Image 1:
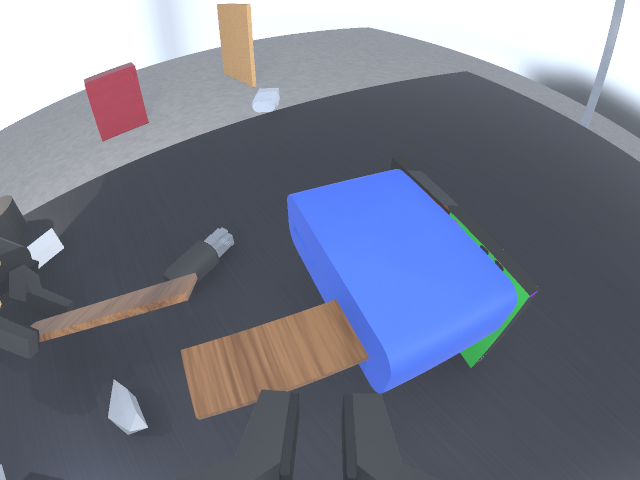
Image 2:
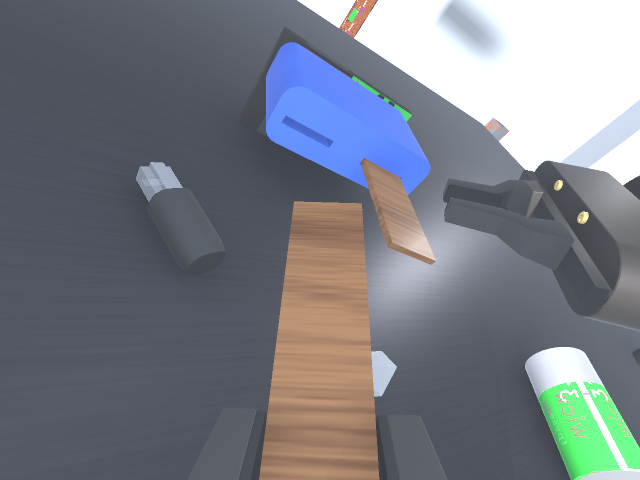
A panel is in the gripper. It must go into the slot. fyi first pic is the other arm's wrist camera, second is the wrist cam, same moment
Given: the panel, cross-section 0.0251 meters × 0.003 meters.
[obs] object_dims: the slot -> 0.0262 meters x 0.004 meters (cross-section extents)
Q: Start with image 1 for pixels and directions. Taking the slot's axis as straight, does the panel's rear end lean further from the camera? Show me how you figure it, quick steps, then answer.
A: Tip at [192, 285]
50 mm back along its center line: [92, 315]
If it were straight, that would be at [84, 317]
The difference has a component of 6.7 px further from the camera
At about 0.93 px/mm, that's 6.7 / 0.93 = 7.2 mm
Its rear end leans asin(7.2 / 50) = 8° that way, so its tip points nearer to the camera
Answer: Yes

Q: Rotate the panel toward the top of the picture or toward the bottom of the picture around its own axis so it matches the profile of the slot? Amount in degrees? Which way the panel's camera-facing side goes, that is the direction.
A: 33° down

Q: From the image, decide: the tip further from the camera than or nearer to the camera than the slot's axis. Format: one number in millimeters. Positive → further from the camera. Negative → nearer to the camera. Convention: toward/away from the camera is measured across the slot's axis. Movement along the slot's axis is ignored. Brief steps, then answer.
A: Image 1: tip at [192, 285], slot at [303, 243]
Image 2: tip at [327, 205], slot at [308, 132]
Let g be the gap along the axis, d the offset away from image 1's camera, and s the offset downward in image 1
s ≈ 3.1 mm
In image 1 it looks 47.2 mm out along the axis: 0.97 g + 0.24 d = 47.2
In image 2 it looks 2.9 mm across the axis (right is positive): -0.99 d + 0.14 s = 2.9
Solving: g = 49.3 mm, d = -2.5 mm
Answer: -2.5
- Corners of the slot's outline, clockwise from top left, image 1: [292, 221], [314, 262], [315, 268], [292, 228]
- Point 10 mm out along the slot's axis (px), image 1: [280, 250]
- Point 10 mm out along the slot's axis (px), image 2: [310, 143]
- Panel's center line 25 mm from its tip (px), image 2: [326, 257]
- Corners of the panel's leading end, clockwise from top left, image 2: [294, 201], [361, 203], [361, 208], [294, 206]
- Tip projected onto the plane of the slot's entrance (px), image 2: [315, 136]
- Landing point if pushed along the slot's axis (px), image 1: [306, 250]
